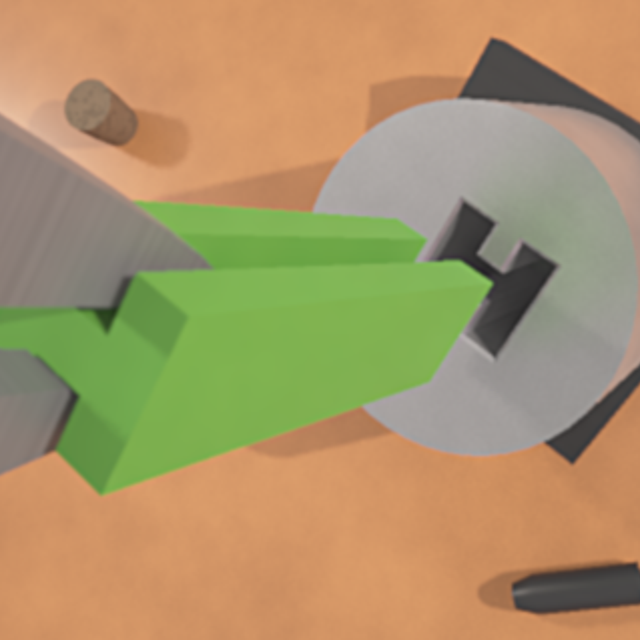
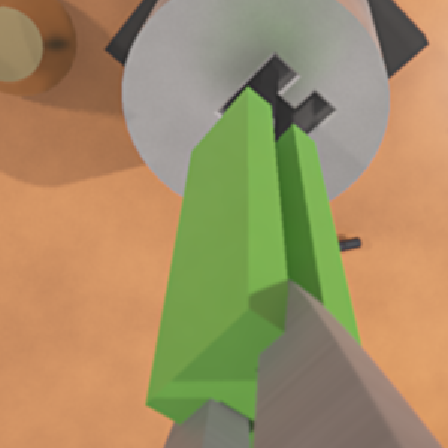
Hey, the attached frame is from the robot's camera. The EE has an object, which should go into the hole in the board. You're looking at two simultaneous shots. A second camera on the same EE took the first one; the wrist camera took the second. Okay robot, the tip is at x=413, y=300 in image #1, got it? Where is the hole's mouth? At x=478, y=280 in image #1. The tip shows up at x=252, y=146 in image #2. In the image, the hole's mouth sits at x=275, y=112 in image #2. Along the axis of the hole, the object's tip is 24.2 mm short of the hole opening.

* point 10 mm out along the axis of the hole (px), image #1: x=462, y=286
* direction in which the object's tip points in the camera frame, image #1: [0.50, -0.10, 0.86]
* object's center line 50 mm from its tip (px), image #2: x=254, y=224
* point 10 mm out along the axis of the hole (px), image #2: x=274, y=125
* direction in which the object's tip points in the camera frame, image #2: [-0.01, -0.51, 0.86]
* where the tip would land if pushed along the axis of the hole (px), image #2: x=257, y=113
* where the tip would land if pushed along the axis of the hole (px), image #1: x=455, y=285

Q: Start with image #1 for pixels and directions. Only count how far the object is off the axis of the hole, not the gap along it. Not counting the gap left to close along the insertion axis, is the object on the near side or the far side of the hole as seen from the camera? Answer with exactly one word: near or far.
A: far

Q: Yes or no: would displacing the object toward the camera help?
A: Yes

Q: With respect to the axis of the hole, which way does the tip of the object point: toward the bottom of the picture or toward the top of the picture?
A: down

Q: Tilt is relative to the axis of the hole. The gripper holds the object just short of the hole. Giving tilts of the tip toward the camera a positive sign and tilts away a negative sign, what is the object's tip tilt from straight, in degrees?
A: -5.1°
